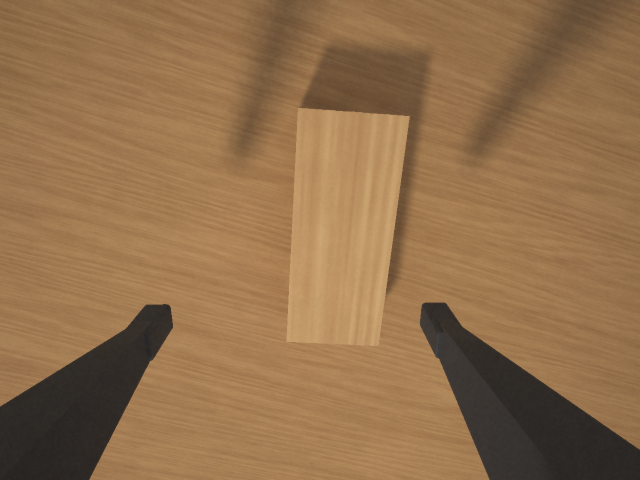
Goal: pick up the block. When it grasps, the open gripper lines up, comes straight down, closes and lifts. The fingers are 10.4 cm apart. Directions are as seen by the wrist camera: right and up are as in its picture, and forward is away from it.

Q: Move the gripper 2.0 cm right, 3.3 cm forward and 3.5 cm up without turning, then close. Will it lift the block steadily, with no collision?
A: Yes

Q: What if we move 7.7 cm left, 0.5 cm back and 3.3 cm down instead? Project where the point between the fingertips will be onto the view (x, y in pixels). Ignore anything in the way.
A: (107, 397)

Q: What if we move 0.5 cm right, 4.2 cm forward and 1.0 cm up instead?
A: (312, 281)

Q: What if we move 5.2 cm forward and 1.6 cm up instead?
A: (302, 268)

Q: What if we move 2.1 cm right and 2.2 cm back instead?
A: (351, 326)
